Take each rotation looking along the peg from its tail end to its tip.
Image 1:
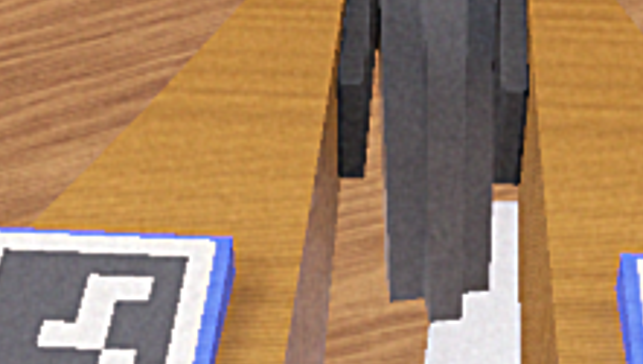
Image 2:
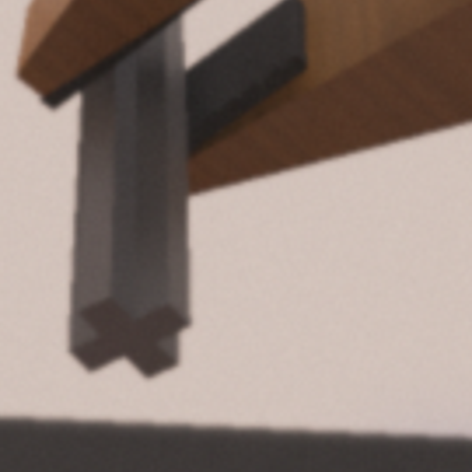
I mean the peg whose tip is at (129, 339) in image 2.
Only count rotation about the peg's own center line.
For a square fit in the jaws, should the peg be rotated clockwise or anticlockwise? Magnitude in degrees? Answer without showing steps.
clockwise, 11°
